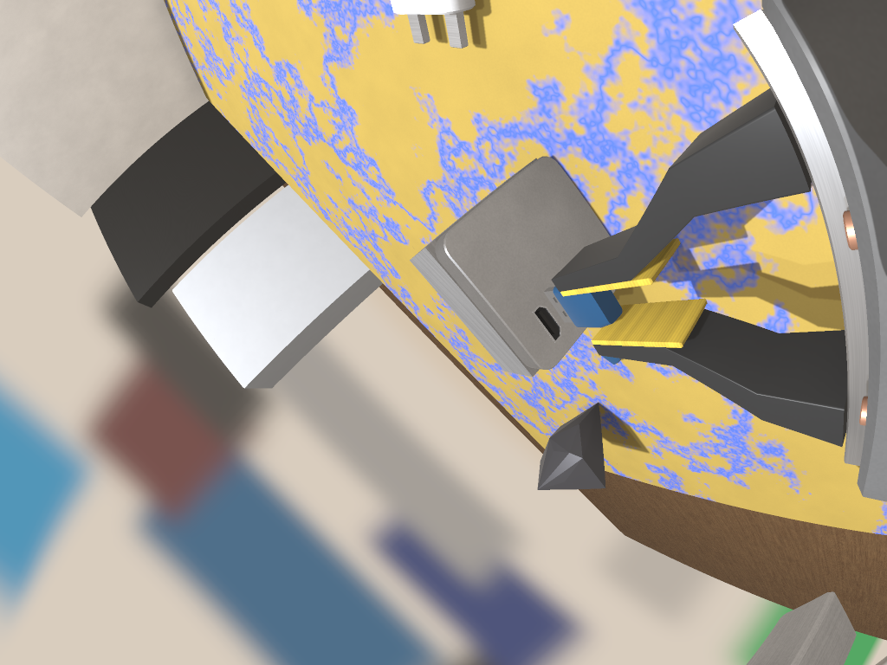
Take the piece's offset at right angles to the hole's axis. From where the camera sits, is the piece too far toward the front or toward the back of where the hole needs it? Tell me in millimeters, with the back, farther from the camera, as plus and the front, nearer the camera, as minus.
-1.7 mm
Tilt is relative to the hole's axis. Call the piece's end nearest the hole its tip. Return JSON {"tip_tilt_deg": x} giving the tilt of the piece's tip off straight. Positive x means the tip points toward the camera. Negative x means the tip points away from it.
{"tip_tilt_deg": -5}
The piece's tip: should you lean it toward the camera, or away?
toward
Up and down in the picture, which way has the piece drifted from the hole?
Up
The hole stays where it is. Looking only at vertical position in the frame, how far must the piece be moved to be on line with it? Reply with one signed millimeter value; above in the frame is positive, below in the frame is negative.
-6.7 mm
